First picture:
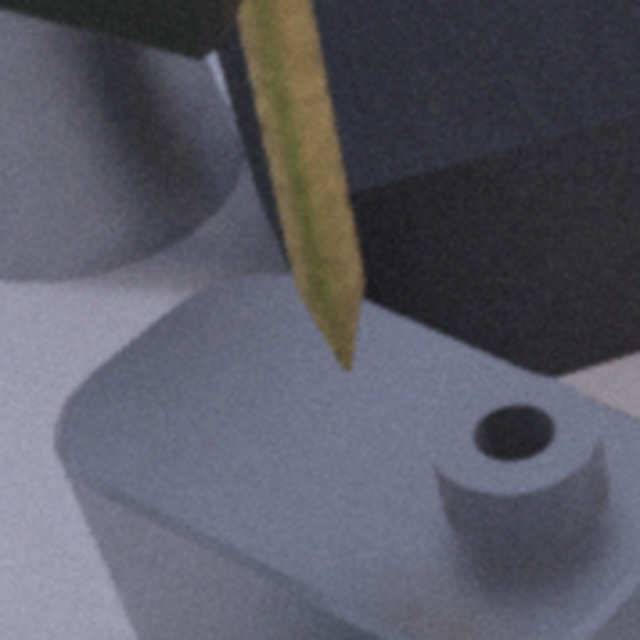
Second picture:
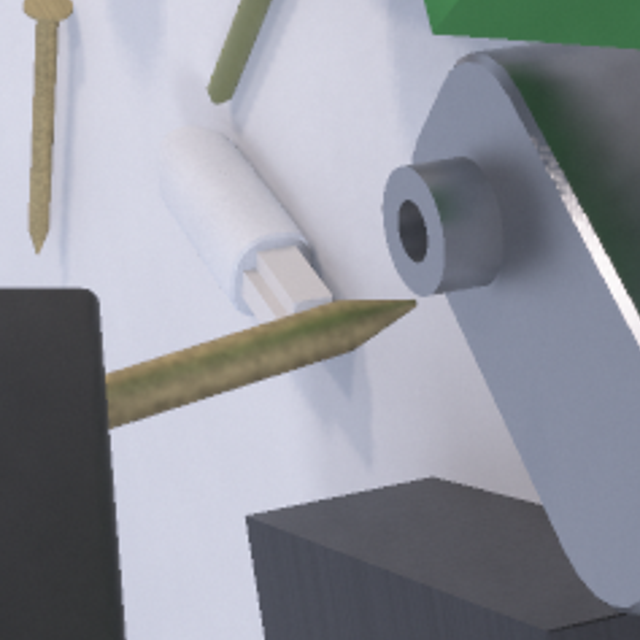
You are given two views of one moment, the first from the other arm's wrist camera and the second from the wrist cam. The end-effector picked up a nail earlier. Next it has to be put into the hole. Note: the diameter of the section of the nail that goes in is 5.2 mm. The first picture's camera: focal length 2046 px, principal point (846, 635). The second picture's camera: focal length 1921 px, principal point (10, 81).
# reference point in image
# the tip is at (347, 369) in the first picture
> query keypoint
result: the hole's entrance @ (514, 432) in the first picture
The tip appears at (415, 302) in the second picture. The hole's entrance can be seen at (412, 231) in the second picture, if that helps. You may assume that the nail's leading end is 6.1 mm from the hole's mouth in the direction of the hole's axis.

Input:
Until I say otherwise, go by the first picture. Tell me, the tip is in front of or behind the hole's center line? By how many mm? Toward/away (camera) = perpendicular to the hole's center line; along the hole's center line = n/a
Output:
4.7 mm behind

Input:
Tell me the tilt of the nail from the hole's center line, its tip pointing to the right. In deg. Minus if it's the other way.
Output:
-3

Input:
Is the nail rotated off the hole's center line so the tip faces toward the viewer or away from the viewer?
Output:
Toward

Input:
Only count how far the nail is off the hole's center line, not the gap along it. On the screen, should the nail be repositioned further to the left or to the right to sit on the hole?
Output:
It should be repositioned further to the right.
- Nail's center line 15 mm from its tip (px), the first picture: (313, 200)
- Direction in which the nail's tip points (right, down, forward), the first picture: [0.01, 0.75, 0.66]
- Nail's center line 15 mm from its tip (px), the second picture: (276, 347)
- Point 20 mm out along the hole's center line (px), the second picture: (235, 262)
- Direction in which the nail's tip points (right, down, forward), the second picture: [0.95, -0.27, 0.18]
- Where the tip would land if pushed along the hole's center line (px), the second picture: (471, 292)
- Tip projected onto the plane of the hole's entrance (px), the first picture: (362, 424)
